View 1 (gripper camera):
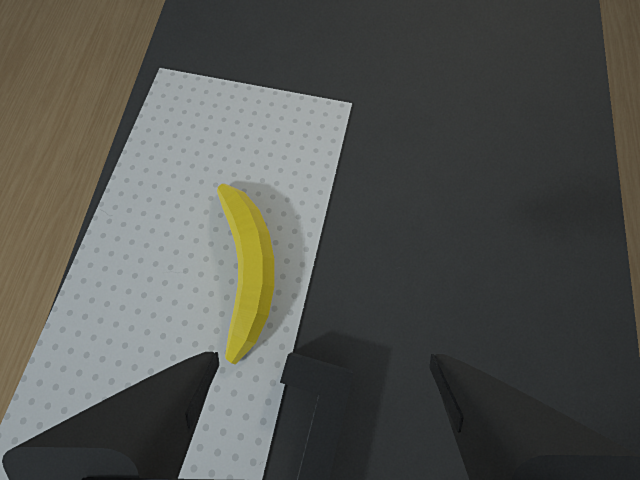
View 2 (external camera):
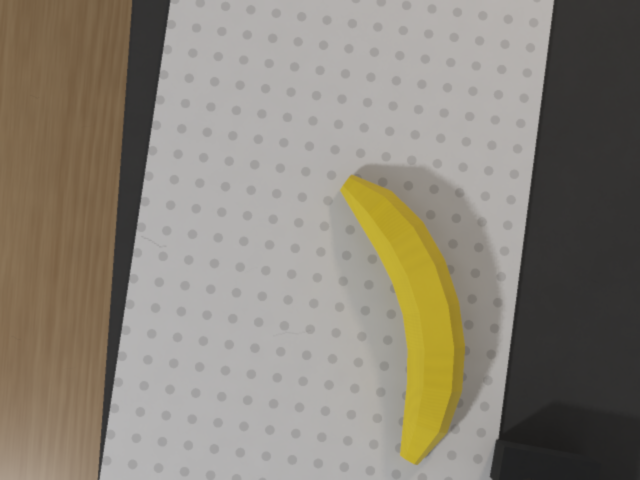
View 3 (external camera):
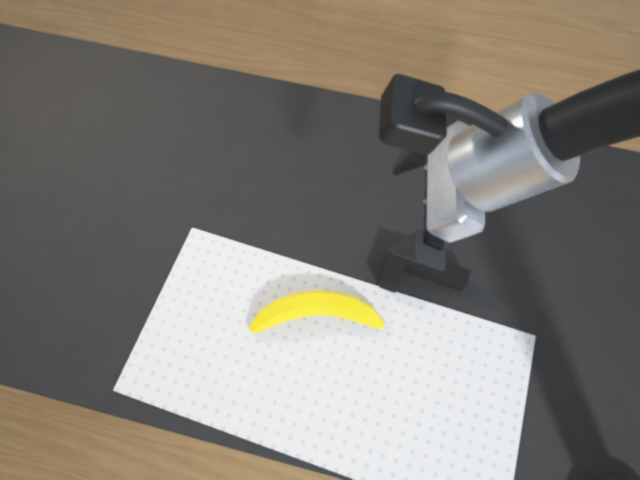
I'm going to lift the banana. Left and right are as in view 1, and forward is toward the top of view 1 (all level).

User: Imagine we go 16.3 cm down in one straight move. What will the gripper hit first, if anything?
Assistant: The table
